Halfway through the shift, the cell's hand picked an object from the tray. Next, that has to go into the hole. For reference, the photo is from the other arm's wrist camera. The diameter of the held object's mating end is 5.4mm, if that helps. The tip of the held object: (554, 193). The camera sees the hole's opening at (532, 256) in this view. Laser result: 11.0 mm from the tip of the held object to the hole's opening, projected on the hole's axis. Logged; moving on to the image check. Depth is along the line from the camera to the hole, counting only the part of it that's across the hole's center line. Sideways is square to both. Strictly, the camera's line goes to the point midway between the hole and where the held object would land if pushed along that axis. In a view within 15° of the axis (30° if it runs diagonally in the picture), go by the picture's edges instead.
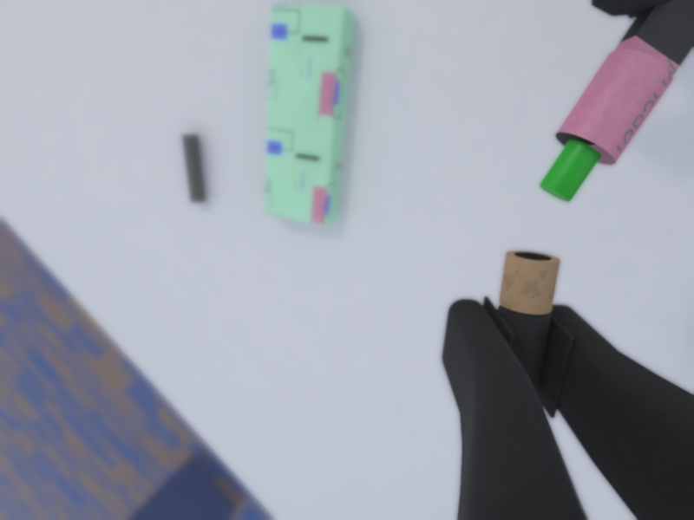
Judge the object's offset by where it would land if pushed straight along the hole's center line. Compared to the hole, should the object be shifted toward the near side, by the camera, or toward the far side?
Toward the far side, 3.5 mm.

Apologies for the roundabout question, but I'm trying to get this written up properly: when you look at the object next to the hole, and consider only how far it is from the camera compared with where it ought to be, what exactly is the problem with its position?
It's too close to the camera

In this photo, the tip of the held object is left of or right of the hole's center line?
Right

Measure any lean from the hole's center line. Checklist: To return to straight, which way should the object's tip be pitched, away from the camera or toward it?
The tip should be pitched 13° away from the camera.

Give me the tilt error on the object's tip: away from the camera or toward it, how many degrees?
Toward the camera, 13°

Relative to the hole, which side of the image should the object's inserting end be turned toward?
Right

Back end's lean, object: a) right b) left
a

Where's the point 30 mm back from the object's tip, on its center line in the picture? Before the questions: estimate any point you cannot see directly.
(676, 13)

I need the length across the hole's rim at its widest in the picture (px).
37 px

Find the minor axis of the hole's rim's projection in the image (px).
7 px

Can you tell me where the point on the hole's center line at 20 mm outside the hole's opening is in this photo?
(552, 134)

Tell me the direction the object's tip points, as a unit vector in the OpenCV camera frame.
[-0.51, 0.84, 0.18]

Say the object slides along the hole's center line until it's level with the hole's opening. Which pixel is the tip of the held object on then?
(542, 261)

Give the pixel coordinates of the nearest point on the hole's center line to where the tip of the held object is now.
(543, 191)
